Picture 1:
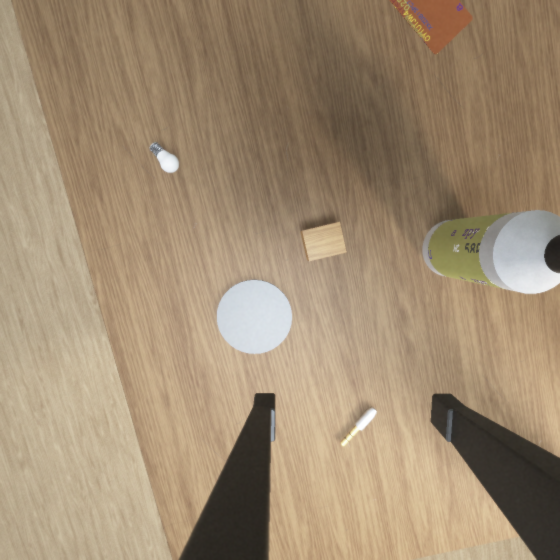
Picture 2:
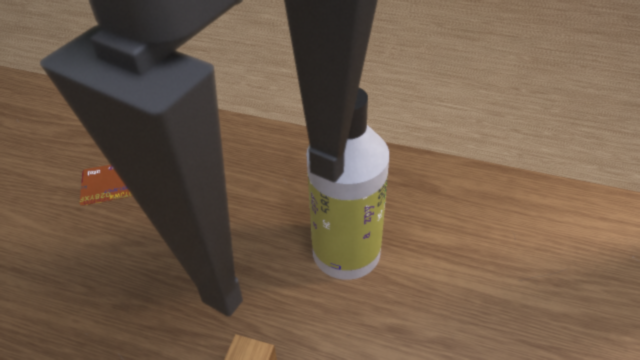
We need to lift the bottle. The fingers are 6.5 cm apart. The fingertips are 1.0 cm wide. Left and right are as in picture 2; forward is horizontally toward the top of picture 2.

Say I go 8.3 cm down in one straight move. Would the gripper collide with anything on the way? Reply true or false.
false
